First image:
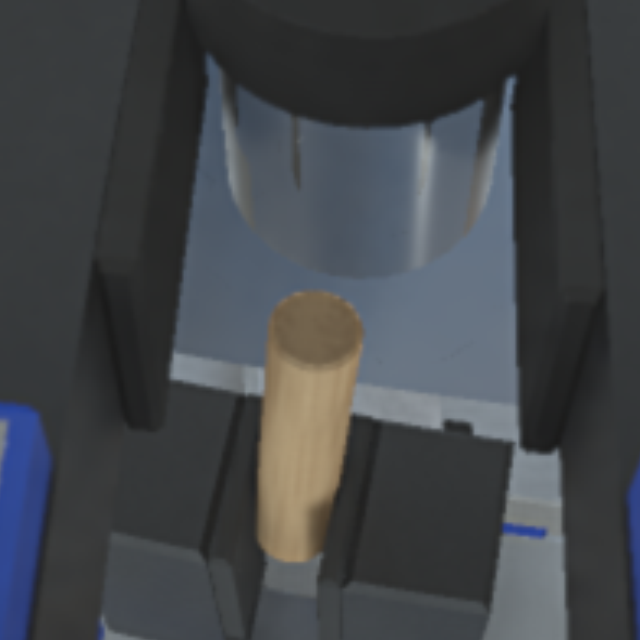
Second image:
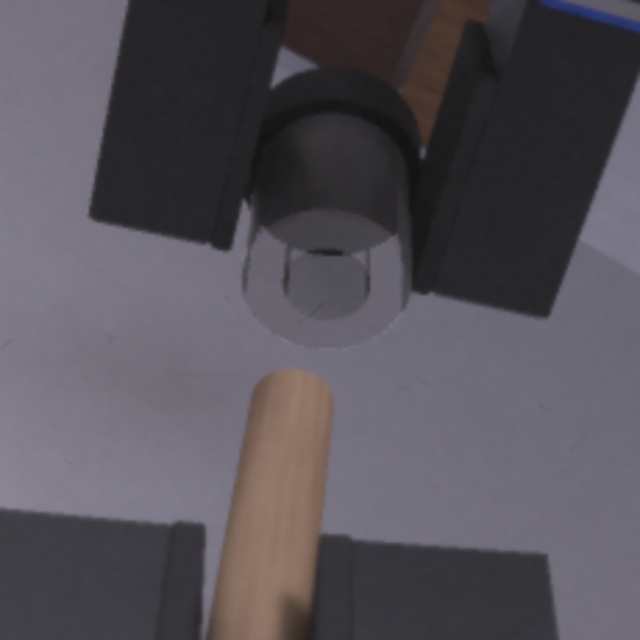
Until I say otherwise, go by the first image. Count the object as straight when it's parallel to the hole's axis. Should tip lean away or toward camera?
toward

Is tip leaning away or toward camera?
away

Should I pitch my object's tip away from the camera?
No.

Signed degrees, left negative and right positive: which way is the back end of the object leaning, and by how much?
-4°

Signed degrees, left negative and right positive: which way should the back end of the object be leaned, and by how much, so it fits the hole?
+4°

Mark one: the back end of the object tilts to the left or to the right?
left

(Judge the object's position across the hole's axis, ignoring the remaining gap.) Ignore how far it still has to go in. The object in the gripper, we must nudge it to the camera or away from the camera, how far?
Away from the camera, 2 mm.

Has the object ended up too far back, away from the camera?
No

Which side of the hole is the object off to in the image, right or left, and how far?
Left, 3 mm

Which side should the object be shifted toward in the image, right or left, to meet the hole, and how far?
Right, 3 mm

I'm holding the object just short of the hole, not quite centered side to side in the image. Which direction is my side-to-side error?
Leftward.
